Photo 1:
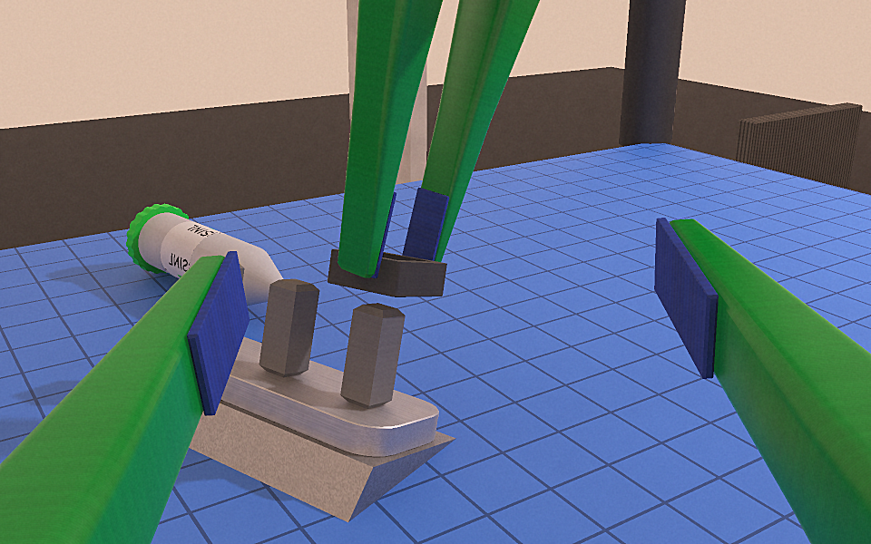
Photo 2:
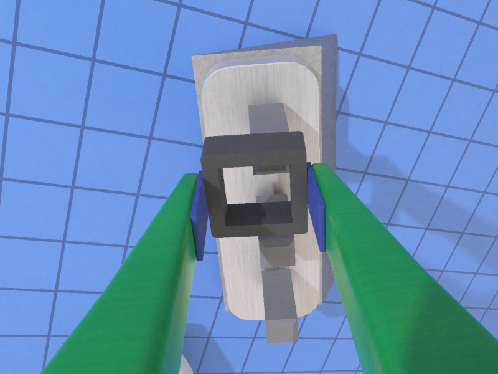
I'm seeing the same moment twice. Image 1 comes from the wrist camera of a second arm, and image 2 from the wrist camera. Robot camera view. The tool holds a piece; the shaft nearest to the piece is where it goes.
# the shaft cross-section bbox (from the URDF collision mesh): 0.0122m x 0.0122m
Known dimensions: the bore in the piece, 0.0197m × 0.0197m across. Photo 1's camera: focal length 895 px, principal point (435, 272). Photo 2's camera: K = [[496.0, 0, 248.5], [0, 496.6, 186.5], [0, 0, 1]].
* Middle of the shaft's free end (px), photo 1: (380, 306)
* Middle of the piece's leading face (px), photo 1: (385, 289)
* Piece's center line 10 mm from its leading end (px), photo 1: (389, 259)
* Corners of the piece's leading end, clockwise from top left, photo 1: (325, 282), (377, 282), (444, 296), (394, 297)
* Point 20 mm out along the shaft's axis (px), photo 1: (389, 246)
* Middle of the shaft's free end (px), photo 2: (272, 159)
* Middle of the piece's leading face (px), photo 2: (256, 175)
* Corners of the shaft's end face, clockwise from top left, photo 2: (257, 148), (284, 146), (286, 170), (259, 172)
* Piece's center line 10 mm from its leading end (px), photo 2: (256, 194)
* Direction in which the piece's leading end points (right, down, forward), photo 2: [0.02, -0.55, 0.84]
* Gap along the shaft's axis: 4.8 mm
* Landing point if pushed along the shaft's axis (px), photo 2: (256, 168)
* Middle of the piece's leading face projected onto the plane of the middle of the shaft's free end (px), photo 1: (383, 303)
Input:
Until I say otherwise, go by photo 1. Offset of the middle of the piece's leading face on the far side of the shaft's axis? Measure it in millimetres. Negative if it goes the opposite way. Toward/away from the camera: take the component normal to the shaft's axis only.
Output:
5.6
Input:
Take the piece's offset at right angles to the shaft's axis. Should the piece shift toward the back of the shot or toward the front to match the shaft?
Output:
Toward the front
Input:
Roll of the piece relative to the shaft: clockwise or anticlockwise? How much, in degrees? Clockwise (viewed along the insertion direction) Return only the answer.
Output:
0°
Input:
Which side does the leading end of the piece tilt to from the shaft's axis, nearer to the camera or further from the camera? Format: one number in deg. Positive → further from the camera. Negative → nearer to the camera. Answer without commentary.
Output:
-4
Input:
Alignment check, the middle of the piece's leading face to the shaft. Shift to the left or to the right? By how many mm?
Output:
Left, 0.9 mm
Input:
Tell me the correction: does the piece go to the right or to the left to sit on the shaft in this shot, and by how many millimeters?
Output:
To the left, 0.9 millimeters
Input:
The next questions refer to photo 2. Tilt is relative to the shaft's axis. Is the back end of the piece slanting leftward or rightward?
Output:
It slants leftward.
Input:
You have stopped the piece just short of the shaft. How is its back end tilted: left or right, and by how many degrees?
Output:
Left, 3°
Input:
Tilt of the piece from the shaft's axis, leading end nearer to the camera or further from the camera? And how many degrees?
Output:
Nearer, 3°
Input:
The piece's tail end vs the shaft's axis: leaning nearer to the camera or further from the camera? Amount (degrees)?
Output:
Further, 3°
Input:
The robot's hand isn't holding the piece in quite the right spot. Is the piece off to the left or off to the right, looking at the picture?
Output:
It's off to the left.
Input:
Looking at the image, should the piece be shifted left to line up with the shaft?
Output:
No
